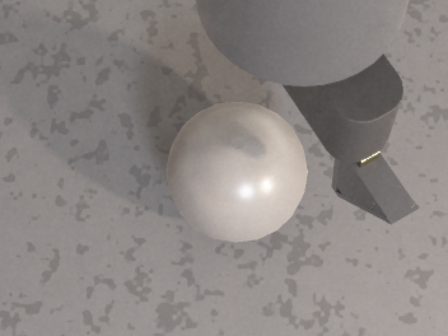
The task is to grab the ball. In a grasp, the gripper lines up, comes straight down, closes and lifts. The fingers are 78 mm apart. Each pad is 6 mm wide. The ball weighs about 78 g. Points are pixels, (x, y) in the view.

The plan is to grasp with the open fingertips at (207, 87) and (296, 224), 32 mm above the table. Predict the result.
It's held firmly, and lifts cleanly.
